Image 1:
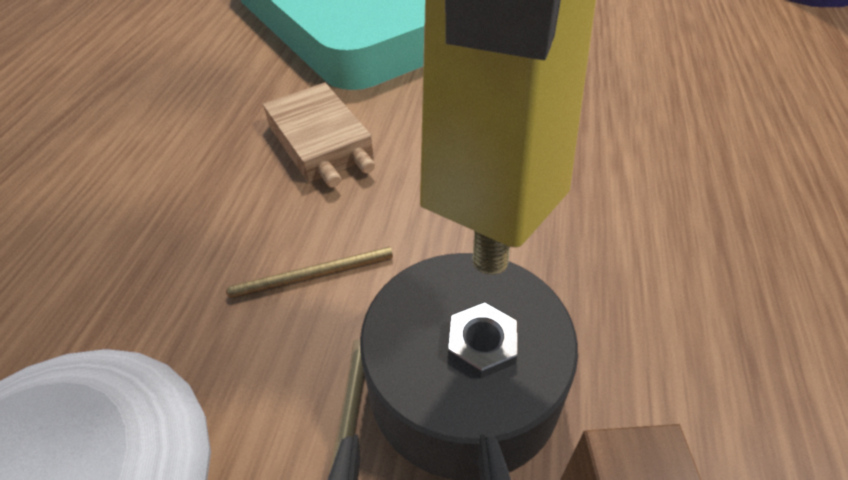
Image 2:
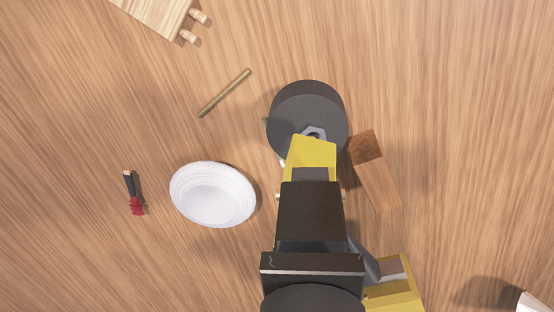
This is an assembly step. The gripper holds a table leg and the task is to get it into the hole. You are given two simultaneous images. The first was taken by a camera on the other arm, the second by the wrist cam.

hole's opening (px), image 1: (483, 334)
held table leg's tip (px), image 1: (490, 262)
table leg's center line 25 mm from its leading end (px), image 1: (496, 190)
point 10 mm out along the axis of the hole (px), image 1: (485, 315)
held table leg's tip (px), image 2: (310, 141)
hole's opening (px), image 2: (313, 138)
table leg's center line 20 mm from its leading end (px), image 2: (309, 154)
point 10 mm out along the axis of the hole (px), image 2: (313, 145)
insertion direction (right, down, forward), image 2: [0.08, -0.57, 0.82]
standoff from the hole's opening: 0.021 m
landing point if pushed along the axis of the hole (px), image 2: (310, 127)
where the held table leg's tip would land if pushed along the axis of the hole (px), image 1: (485, 305)

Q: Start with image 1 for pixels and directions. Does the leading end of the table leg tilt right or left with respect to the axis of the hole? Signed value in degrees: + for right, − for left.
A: 1

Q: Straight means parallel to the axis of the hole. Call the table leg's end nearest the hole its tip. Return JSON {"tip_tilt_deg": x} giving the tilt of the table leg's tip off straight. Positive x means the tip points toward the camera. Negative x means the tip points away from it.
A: {"tip_tilt_deg": 7}

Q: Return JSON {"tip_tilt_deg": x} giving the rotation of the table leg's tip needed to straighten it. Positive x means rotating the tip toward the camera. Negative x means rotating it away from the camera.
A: {"tip_tilt_deg": -7}

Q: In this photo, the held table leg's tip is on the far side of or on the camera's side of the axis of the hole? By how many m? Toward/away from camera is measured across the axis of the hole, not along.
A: 0.010 m to the far side

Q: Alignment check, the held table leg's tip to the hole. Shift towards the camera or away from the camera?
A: towards

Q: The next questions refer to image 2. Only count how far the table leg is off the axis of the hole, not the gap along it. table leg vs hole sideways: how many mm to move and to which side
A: 2 mm, right

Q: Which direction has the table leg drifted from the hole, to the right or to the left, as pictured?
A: It has drifted to the left.

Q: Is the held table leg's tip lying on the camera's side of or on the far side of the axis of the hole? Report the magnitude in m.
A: 0.010 m to the camera's side

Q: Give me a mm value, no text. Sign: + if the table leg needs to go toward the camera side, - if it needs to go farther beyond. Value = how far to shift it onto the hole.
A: -10
